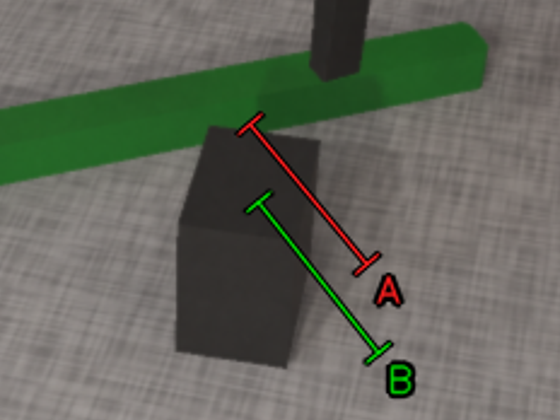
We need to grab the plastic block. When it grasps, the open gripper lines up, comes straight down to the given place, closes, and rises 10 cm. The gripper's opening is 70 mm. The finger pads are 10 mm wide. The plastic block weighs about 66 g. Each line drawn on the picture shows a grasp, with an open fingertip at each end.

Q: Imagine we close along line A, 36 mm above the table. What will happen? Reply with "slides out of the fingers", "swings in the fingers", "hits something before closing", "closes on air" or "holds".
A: slides out of the fingers
